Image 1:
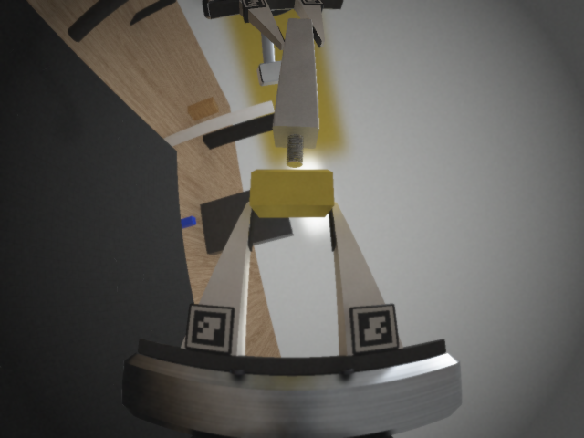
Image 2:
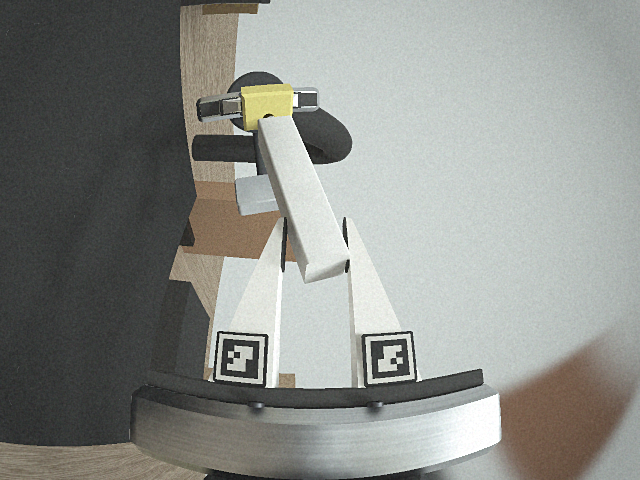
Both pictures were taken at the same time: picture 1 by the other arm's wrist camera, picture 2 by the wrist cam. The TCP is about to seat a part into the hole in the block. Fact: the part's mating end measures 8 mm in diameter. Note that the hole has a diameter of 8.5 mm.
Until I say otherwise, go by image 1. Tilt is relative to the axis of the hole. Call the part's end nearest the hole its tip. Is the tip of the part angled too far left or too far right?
Too far left
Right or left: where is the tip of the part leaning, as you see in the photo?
left
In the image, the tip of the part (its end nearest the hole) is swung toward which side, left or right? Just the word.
left
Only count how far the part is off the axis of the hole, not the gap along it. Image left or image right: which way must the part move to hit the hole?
Image left
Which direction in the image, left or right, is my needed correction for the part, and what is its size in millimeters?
Left, 0.9 mm
